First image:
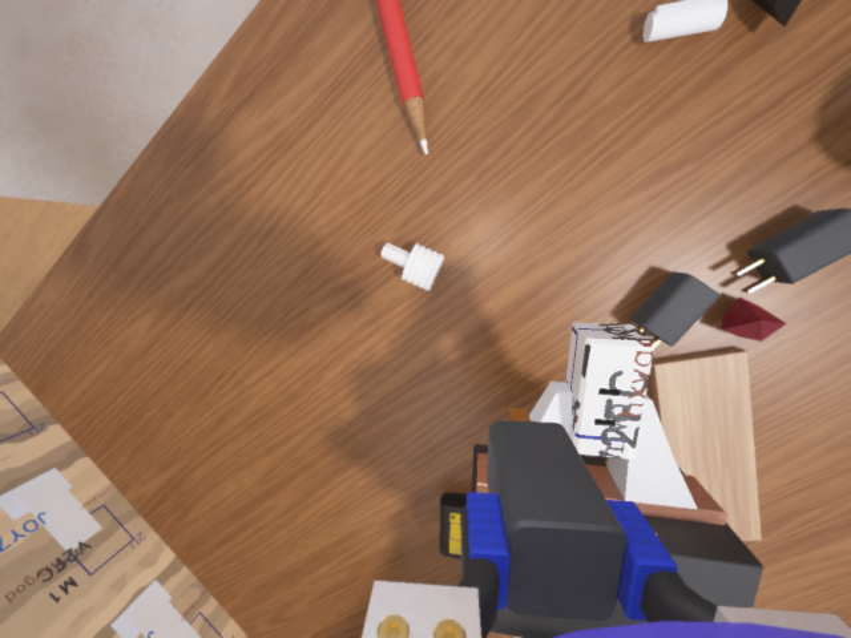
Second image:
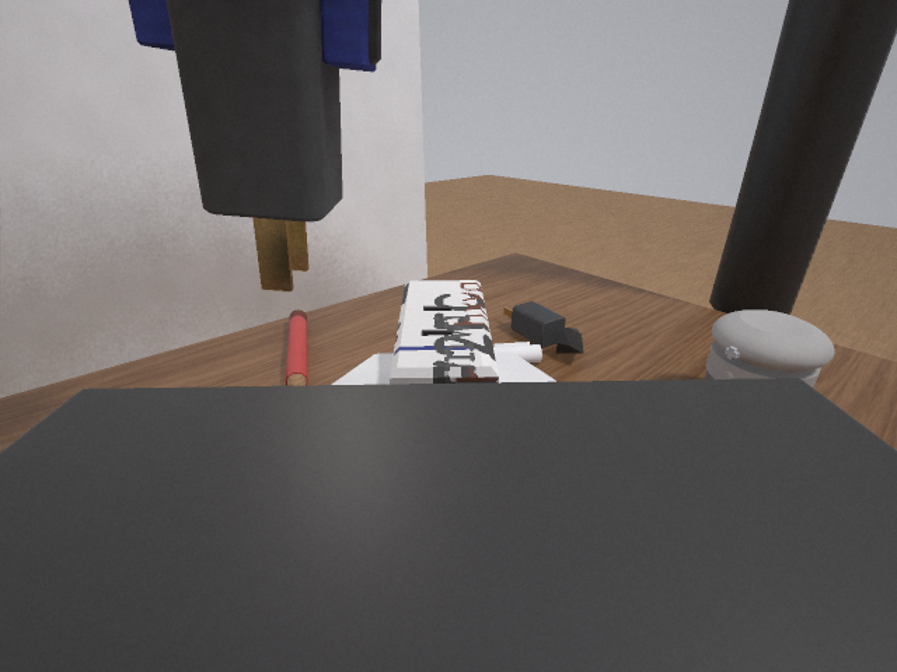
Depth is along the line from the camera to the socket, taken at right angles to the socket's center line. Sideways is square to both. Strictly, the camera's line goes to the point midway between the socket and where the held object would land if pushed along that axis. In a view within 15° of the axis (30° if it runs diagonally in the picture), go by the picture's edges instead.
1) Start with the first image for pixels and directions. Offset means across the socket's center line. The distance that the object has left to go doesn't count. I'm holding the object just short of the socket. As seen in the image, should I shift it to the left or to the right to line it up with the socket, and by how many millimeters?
To the right, 32.6 mm

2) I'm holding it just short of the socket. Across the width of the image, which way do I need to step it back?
To the right.

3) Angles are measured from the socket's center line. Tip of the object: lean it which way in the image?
Right

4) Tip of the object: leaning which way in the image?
Left
